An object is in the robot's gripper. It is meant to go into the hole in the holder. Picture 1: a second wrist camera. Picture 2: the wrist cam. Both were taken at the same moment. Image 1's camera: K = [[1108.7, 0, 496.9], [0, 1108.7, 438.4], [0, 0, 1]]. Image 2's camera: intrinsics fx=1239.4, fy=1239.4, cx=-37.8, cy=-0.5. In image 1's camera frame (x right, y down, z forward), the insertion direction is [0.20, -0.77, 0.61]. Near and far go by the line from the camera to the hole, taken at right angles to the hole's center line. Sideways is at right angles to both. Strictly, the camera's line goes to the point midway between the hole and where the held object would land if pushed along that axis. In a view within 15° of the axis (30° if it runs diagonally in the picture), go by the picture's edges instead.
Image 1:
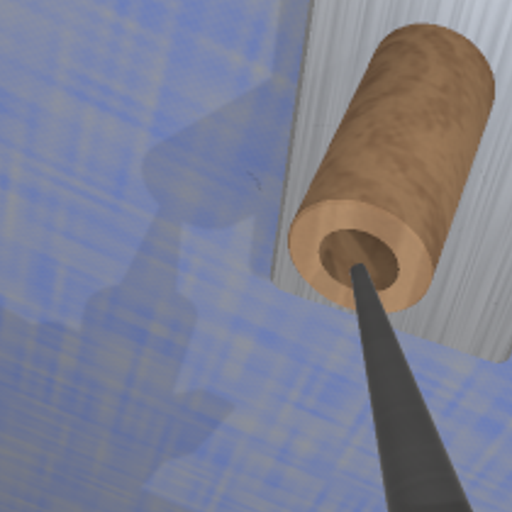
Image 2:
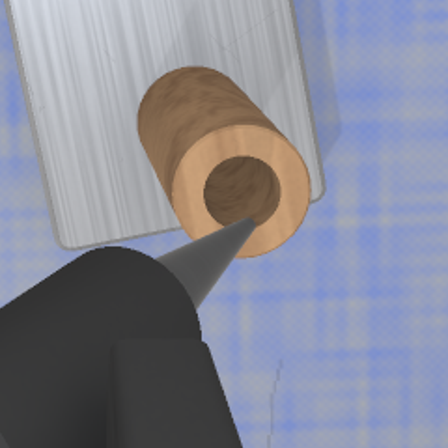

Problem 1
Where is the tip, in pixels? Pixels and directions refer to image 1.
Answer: (357, 268)
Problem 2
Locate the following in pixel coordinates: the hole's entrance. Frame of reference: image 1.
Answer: (358, 261)
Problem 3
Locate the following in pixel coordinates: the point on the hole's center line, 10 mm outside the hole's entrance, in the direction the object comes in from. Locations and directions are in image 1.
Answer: (335, 318)
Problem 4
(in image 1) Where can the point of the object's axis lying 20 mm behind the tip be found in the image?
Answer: (400, 414)
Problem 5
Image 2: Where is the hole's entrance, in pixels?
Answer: (242, 193)
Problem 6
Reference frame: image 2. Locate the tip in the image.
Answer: (248, 224)
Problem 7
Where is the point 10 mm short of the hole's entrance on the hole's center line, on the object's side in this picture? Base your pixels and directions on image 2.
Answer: (258, 217)
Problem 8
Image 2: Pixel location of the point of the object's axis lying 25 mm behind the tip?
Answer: (172, 287)
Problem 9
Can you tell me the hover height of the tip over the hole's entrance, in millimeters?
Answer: 4.0
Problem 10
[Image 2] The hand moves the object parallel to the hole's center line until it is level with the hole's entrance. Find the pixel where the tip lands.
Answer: (242, 214)
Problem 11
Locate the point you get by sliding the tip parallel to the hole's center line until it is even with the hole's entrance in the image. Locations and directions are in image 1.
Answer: (366, 246)
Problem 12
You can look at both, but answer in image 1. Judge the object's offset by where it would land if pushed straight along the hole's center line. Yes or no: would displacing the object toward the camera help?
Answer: No
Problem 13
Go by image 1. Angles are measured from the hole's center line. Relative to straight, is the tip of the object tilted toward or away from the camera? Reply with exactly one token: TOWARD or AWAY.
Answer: TOWARD
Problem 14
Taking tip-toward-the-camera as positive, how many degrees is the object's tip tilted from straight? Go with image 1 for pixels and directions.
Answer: 3 degrees
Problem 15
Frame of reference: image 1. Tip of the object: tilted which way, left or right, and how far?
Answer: 31° to the left
